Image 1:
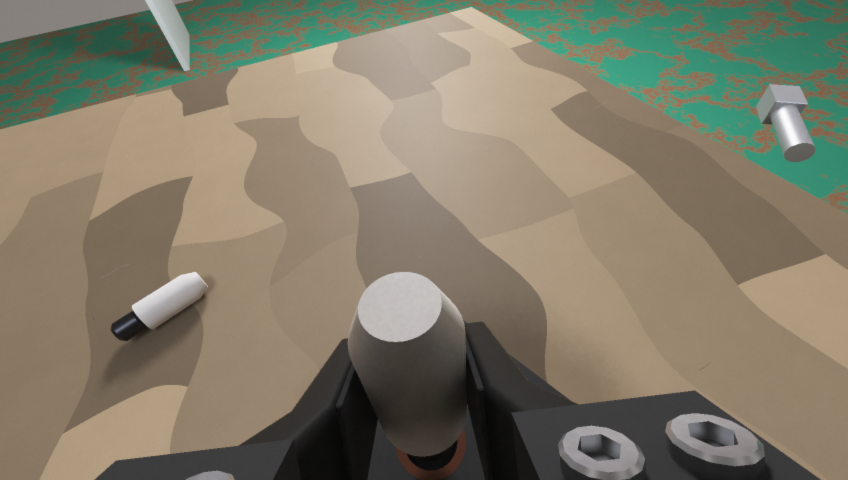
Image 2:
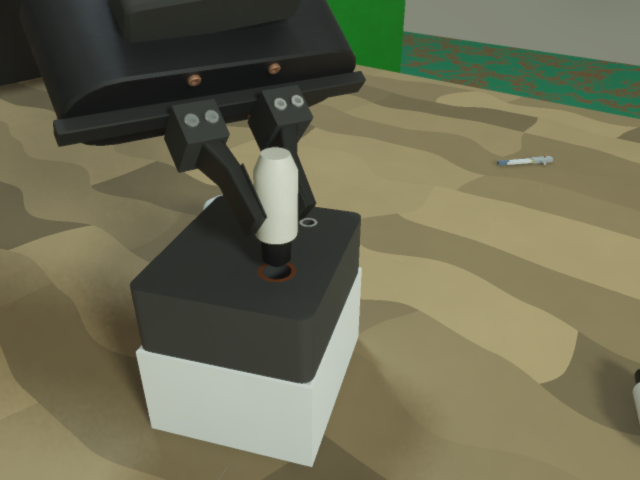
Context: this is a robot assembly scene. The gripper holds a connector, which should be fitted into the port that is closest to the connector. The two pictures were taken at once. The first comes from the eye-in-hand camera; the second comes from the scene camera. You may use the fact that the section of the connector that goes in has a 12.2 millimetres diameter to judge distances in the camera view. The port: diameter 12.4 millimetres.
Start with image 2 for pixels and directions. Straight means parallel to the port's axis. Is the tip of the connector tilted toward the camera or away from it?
away

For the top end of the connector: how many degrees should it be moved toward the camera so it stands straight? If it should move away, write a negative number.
-2.7°

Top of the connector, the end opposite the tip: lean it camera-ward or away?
Away
